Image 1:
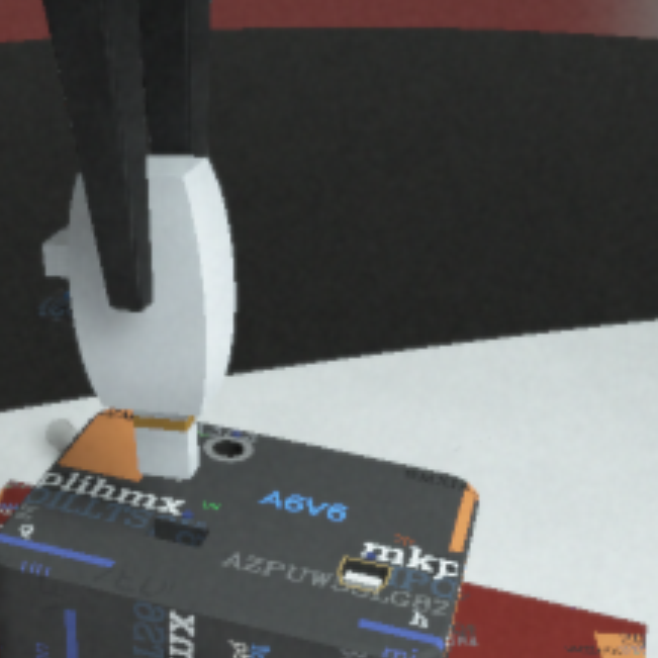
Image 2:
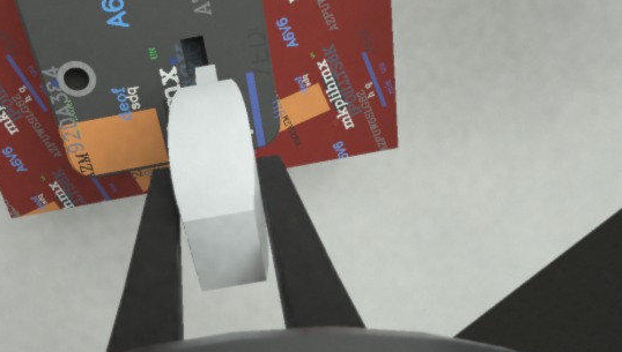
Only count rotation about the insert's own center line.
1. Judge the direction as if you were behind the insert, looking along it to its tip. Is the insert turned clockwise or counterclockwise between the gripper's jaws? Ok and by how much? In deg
Counterclockwise, 4.8°
